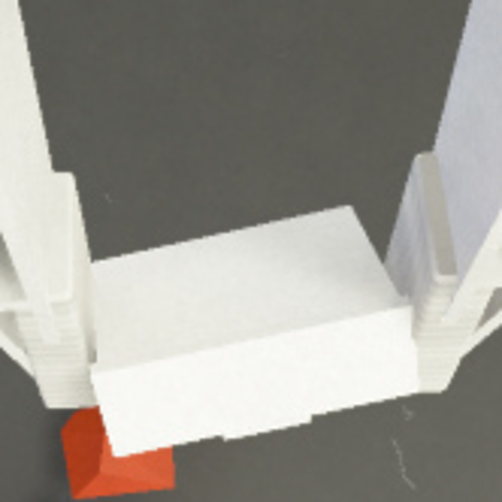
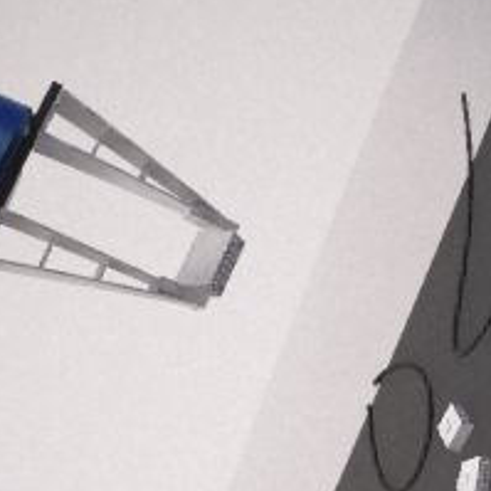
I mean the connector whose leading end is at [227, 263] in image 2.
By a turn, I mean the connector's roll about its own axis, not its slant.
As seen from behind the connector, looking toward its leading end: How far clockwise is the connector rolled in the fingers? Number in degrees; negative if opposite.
-8

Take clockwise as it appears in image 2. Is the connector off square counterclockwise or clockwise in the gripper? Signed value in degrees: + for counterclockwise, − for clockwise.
-8

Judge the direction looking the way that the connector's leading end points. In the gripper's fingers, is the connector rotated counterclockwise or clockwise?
counterclockwise
